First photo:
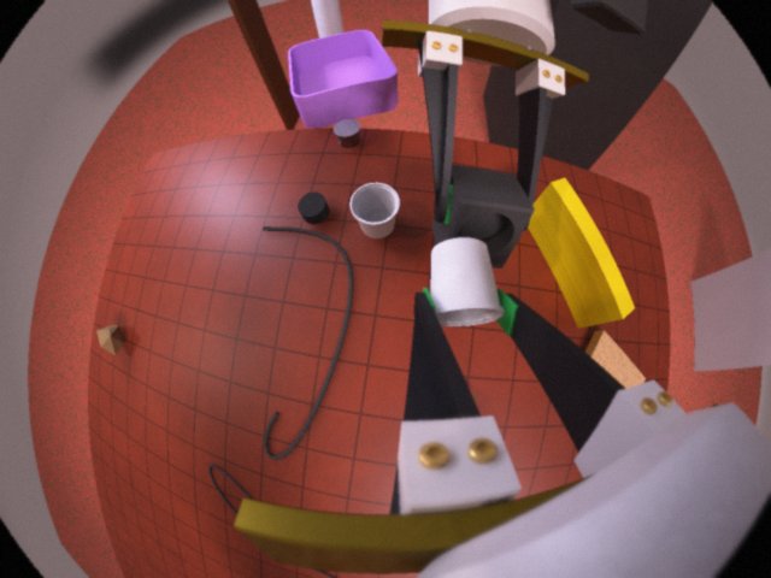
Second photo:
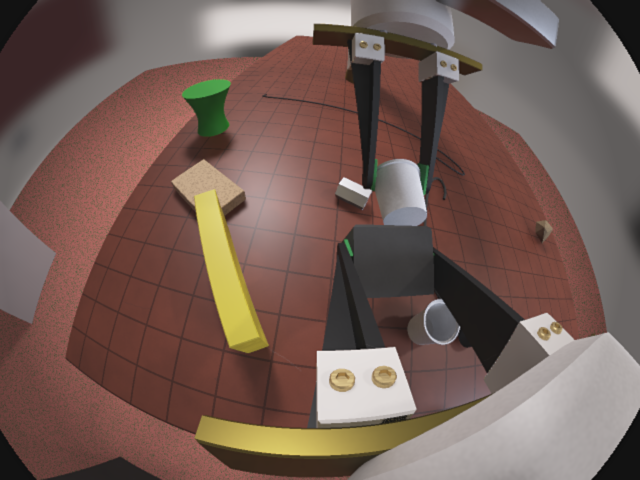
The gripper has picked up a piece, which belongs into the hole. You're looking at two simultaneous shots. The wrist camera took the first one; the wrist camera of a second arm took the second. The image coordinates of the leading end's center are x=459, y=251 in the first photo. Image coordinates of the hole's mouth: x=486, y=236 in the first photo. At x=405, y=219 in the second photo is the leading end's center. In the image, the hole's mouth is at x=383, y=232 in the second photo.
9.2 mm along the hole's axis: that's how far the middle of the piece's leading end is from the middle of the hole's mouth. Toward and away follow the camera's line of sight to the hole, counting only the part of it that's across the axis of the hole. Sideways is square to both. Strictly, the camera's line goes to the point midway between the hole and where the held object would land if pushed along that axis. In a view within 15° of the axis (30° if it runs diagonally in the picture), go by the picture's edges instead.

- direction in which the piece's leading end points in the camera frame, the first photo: [0.01, -0.95, 0.32]
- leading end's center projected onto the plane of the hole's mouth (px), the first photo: x=456, y=238
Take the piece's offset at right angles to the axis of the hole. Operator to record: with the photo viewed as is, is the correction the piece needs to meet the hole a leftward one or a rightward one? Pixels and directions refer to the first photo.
Rightward
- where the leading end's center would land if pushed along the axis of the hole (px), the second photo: x=406, y=234
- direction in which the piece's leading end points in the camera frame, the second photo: [0.00, 0.90, -0.43]
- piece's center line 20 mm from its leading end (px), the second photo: x=399, y=192
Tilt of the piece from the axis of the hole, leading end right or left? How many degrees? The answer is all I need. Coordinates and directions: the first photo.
7 degrees right
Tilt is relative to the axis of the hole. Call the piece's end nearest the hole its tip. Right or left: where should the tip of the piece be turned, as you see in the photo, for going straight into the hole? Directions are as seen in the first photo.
left
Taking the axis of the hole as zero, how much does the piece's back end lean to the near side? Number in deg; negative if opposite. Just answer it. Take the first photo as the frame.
-14
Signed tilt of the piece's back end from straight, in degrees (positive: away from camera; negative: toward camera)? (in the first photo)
+14°
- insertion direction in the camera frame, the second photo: [-0.01, 0.99, -0.16]
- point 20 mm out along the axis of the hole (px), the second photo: x=381, y=199
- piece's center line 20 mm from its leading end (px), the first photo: x=463, y=290
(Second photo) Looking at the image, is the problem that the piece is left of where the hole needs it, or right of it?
It's right of it.
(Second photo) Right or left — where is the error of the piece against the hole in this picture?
Right
